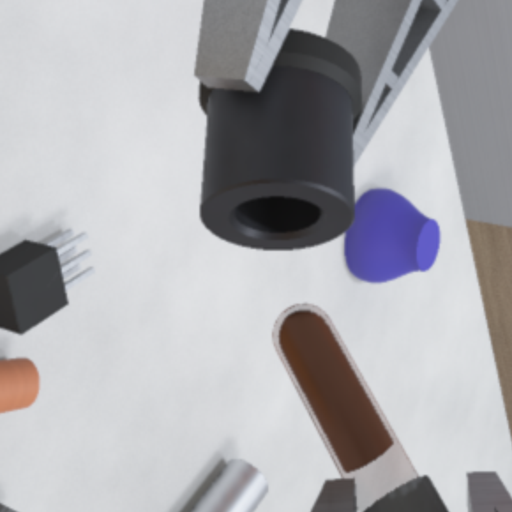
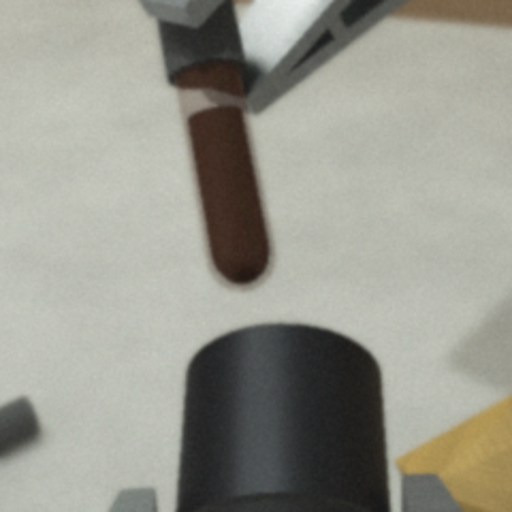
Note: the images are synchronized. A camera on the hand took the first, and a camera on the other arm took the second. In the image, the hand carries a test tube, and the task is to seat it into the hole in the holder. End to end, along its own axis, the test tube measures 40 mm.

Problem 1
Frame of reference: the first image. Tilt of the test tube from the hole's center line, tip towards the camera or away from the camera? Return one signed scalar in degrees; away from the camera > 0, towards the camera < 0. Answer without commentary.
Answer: 3
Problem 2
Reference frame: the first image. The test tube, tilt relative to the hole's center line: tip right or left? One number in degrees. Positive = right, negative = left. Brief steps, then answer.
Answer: Tip at (289, 309)
20 mm back along its center line: (360, 440)
If it were straight, that would be at (287, 462)
The difference has a component of 73.4 px right
At about 8.0 px/mm, that's 73.4 / 8.0 = 9.2 mm
Its tail end leans asin(9.2 / 20) = 27° that way, so its tip points left
So: -27
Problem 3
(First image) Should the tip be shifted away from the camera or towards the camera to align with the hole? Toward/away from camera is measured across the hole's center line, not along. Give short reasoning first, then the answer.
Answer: The first image: tip at (289, 309), hole at (277, 219)
The second image: tip at (247, 290), hole at (283, 376)
Let g be the gap along the axis, d the offset away from the first image's camera, and s the offset to the right in the first image
s ≈ 1.9 mm
In the first image it looks 12.2 mm out along the axis: 0.89 g + 0.45 d = 12.2
In the second image it looks -4.3 mm across the axis (right is positive): -0.85 d - 0.53 s = -4.3
Solving: g = 11.7 mm, d = 3.9 mm
So: towards
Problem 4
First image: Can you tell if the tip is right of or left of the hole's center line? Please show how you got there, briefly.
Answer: Tip at (289, 309), hole at (277, 219)
Gap along the axis ≈ 11.7 mm
Pushed straight in, it lands at (291, 231)
Its miss has a component of 13.5 px right
Scale that way ≈ 7.1 px/mm
Offset = 13.5 / 7.1 = 1.9 mm
So: right
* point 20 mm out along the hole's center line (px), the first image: (274, 360)
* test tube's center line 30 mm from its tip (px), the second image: (204, 59)
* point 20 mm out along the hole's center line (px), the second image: (284, 232)
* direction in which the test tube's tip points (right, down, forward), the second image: [0.20, 0.90, -0.38]
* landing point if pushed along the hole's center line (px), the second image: (244, 378)
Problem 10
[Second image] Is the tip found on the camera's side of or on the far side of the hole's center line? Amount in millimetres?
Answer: far side, 0.5 mm
